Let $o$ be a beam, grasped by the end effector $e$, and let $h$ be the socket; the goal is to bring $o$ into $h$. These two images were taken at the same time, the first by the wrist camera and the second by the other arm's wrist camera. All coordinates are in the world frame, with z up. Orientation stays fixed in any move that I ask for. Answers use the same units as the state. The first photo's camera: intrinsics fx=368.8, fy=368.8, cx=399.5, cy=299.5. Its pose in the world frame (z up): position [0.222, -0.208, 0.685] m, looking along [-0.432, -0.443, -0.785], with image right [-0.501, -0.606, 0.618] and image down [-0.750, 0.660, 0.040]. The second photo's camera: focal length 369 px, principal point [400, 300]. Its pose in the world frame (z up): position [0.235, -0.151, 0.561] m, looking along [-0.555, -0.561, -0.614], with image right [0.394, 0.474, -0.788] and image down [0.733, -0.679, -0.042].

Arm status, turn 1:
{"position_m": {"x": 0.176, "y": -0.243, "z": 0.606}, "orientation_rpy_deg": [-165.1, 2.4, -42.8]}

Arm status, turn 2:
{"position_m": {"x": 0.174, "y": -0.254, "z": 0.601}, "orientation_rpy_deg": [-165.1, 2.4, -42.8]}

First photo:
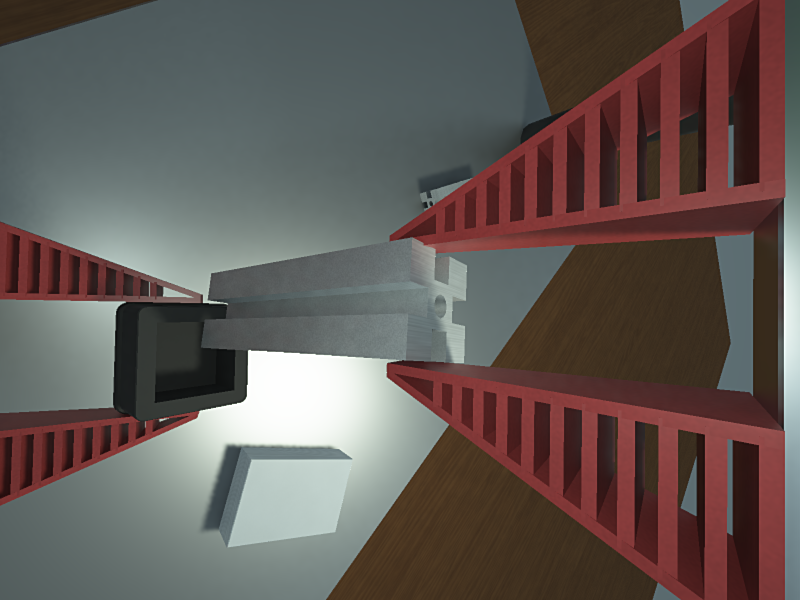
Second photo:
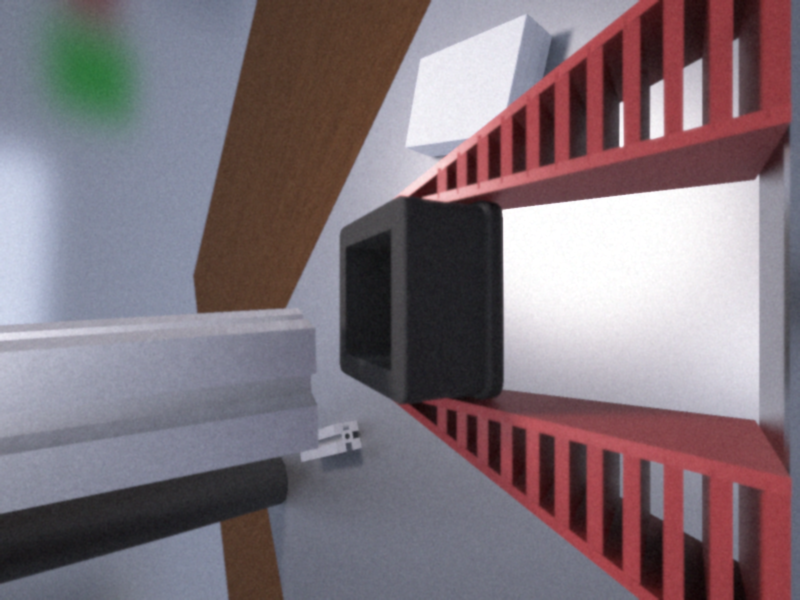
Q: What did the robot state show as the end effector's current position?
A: {"x": 0.174, "y": -0.254, "z": 0.601}

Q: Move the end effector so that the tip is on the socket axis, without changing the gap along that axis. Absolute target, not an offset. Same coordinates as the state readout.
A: {"x": 0.168, "y": -0.232, "z": 0.604}

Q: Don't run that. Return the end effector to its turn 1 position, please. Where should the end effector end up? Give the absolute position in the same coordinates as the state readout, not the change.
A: {"x": 0.176, "y": -0.243, "z": 0.606}

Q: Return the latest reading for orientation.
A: [-165.1, 2.4, -42.8]
